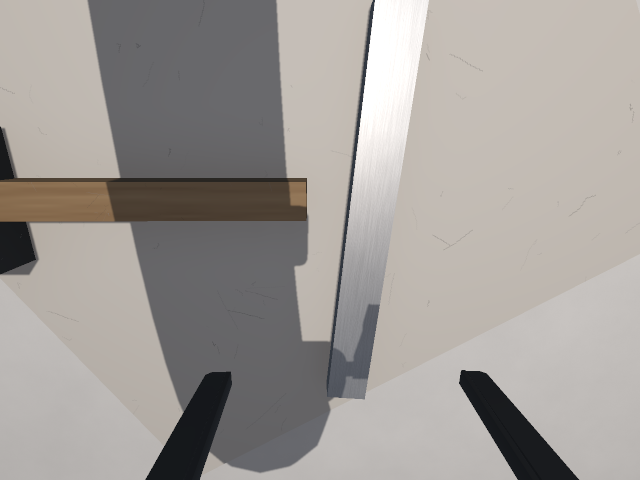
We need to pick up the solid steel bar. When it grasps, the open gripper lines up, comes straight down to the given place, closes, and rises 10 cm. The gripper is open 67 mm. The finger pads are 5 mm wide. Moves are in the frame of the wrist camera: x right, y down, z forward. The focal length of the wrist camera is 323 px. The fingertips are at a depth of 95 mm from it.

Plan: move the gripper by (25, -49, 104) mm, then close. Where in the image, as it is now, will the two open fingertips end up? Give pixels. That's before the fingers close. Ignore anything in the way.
(319, 225) and (427, 225)

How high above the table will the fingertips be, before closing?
10 mm

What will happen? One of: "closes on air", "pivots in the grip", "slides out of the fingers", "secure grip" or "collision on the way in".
secure grip

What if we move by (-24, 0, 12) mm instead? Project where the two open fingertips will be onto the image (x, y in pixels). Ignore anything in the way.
(168, 361) and (371, 360)

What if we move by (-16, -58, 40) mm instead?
(220, 196) and (381, 197)
